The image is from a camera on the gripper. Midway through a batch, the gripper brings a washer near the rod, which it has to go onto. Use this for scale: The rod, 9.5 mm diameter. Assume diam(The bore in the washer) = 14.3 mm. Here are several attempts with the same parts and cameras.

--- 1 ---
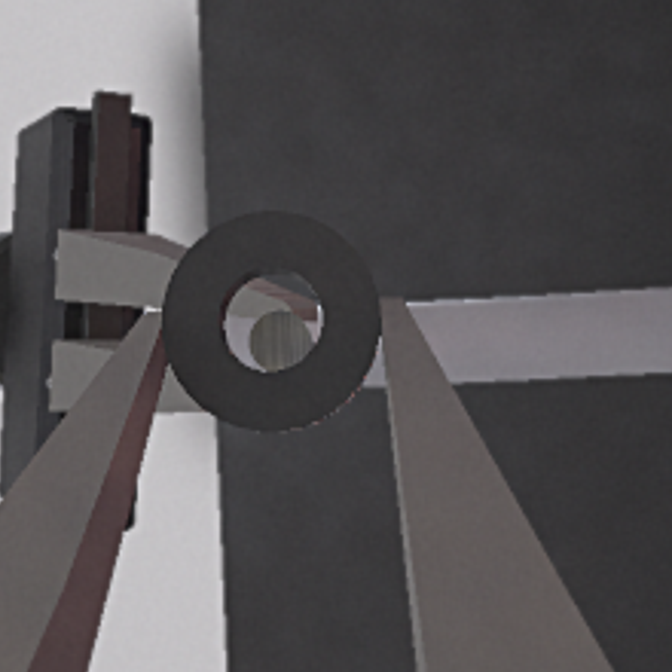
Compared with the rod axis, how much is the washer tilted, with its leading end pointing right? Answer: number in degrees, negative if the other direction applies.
-0.1

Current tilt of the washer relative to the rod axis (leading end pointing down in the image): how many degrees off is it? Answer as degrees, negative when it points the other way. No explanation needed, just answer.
0.0

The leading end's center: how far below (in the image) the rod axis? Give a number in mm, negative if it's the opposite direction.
-1.6

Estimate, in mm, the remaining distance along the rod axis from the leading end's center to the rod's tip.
Unclear from nearly end-on: about 0 to 14 mm. A side view would settle it.

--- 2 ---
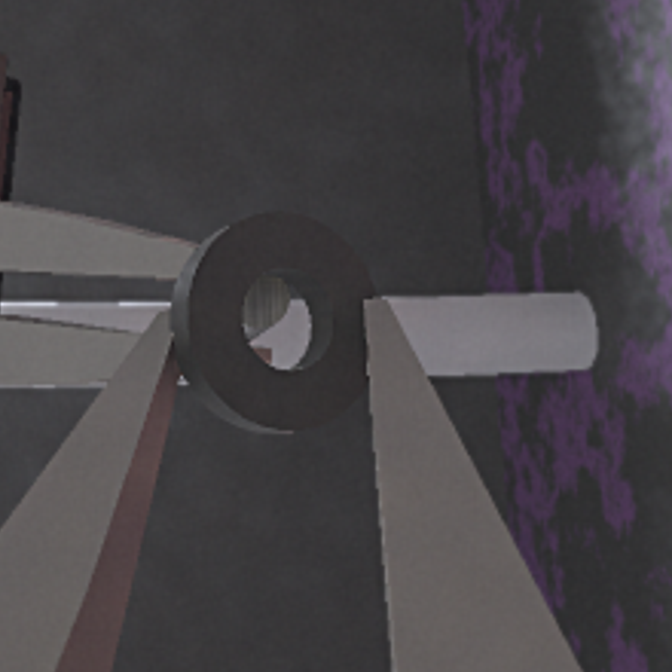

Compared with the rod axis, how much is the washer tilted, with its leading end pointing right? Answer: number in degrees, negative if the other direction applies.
-17.1

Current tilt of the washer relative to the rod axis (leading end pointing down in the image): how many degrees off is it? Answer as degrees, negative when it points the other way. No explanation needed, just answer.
0.8

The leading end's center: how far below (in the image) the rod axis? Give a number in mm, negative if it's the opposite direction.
4.9

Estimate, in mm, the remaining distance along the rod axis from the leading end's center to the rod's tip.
Unclear from nearly end-on: about 0 to 11 mm. A side view would settle it.

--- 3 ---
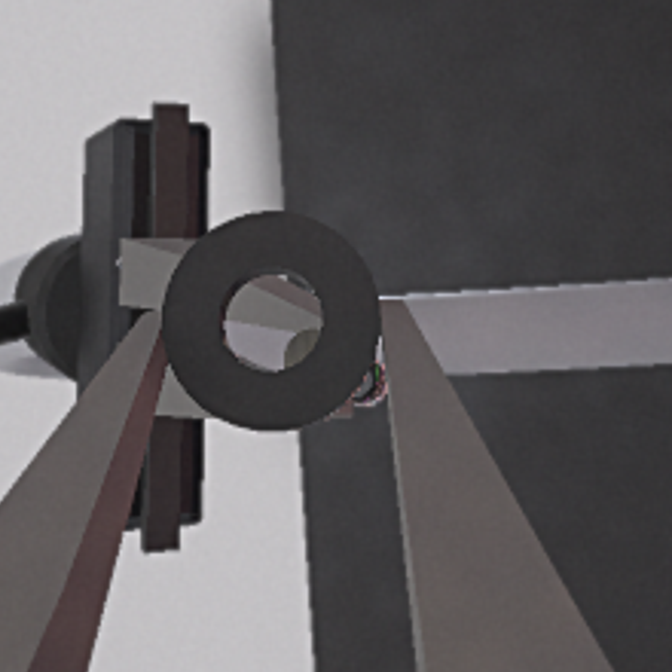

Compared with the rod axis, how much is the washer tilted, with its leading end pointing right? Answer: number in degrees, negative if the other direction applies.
-5.0

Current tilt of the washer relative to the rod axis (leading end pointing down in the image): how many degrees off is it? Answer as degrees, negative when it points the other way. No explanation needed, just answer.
1.1

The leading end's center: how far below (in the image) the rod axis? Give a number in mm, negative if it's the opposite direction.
-3.9

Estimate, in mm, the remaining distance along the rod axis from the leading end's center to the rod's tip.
Unclear from nearly end-on: about 4 to 22 mm. A side view would settle it.

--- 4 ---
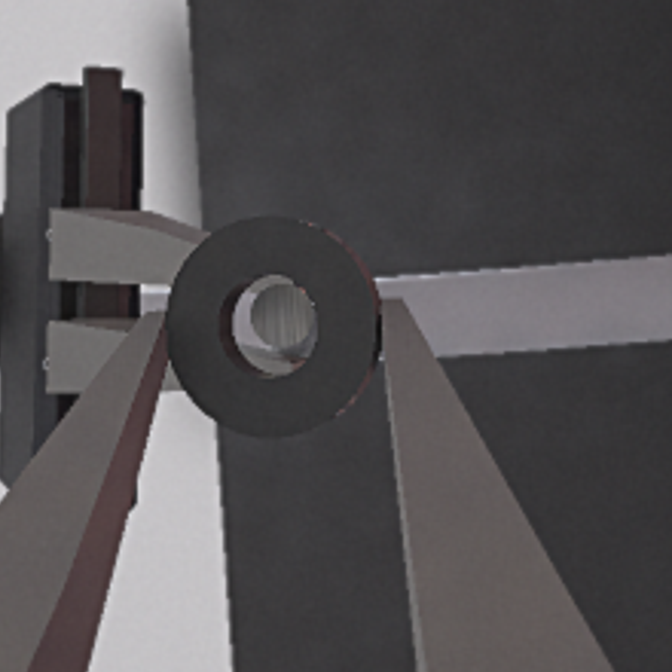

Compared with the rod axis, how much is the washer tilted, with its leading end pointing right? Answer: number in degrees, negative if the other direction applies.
11.5

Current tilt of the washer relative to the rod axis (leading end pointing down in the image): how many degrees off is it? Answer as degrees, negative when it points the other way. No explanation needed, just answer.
-6.8

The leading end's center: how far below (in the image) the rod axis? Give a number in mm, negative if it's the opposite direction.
1.7

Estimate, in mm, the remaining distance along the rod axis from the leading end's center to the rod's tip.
Unclear from nearly end-on: about 0 to 8 mm. A side view would settle it.

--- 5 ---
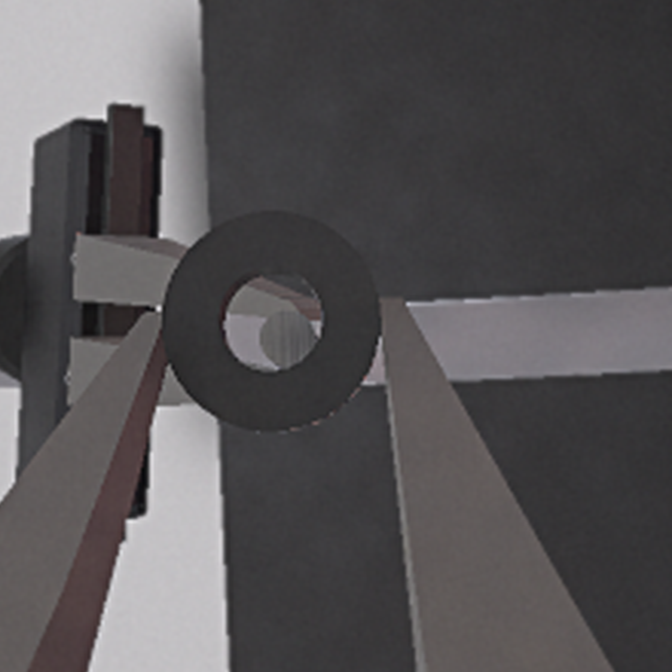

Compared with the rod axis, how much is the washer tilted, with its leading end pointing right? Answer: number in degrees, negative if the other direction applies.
-0.1

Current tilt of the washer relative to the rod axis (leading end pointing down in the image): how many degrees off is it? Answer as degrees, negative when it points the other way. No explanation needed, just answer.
0.0

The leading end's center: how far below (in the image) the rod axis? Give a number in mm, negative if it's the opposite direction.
0.7

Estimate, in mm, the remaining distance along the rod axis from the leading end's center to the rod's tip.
Unclear from nearly end-on: about 13 to 32 mm. A side view would settle it.

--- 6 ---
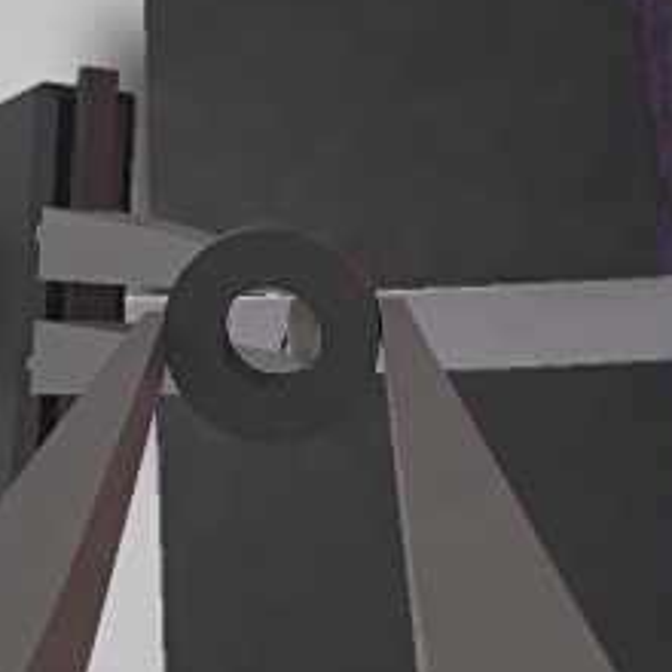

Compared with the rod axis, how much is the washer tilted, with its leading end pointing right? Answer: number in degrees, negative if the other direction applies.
8.0

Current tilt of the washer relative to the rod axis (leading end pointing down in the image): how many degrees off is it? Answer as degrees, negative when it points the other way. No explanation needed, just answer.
-21.3

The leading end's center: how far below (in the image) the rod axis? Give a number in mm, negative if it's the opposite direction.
1.9

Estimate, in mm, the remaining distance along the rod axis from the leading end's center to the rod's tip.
Unclear from nearly end-on: about 0 to 10 mm. A side view would settle it.

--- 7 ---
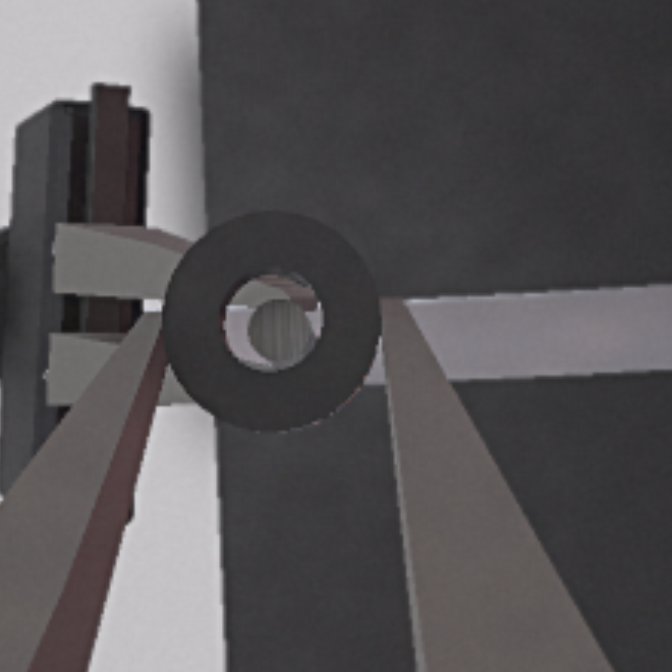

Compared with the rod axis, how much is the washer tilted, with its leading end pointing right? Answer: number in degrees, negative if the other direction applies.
0.0

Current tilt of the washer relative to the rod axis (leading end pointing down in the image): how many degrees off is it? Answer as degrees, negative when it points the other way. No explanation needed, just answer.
0.0

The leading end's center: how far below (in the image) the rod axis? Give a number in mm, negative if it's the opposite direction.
0.0

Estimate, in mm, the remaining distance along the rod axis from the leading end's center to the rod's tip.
Unclear from nearly end-on: about 0 to 12 mm. A side view would settle it.

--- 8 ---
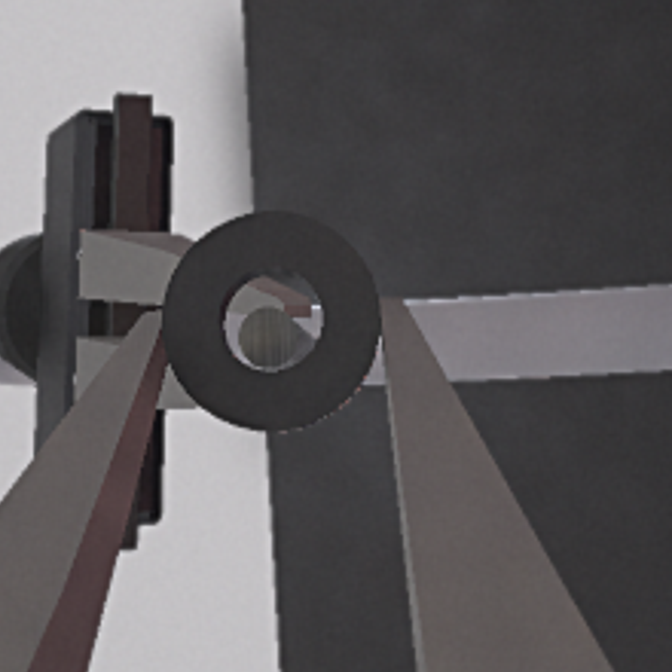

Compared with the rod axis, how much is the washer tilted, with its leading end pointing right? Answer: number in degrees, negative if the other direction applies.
-3.5

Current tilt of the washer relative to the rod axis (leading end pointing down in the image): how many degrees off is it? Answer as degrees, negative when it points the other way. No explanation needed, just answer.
0.2

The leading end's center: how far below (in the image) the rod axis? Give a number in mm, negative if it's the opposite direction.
-0.7

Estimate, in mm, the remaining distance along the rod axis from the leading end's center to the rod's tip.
Unclear from nearly end-on: about 0 to 16 mm. A side view would settle it.
